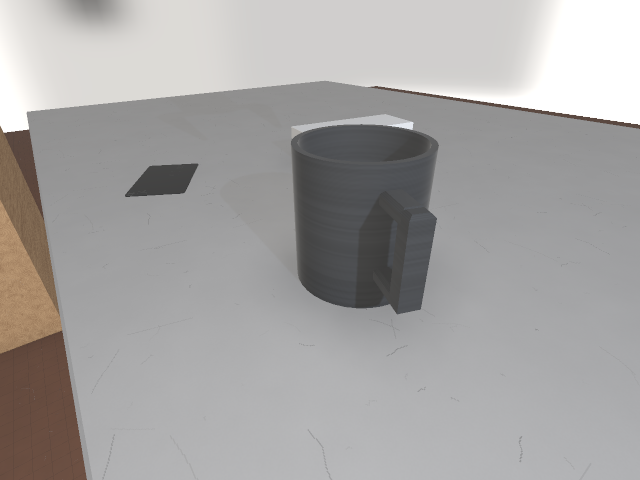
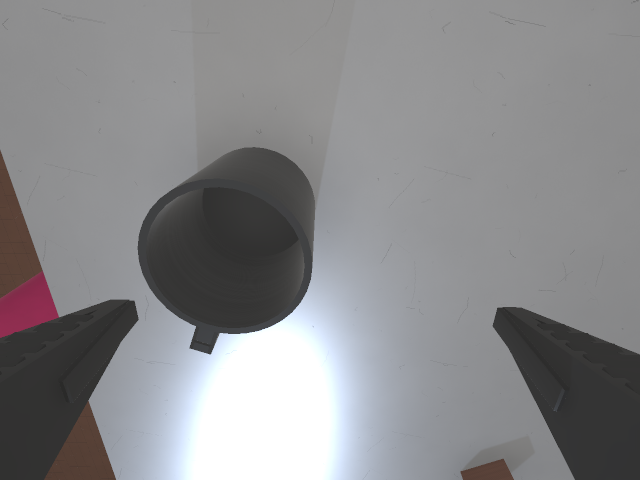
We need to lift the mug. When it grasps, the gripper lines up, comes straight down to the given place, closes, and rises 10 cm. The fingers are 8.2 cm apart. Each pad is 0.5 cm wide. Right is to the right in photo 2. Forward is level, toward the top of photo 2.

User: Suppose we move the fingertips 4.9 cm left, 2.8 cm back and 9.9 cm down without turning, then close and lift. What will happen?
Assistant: A finger hits the mug on the way in.

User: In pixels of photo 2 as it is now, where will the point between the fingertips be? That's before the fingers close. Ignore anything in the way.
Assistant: (225, 245)

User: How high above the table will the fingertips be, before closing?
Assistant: 5.0 cm

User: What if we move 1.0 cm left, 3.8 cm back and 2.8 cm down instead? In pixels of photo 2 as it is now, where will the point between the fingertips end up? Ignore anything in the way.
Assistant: (288, 356)

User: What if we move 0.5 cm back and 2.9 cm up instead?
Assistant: (314, 444)

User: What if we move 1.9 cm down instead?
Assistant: (317, 272)

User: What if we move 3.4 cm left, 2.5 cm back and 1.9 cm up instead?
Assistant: (154, 464)
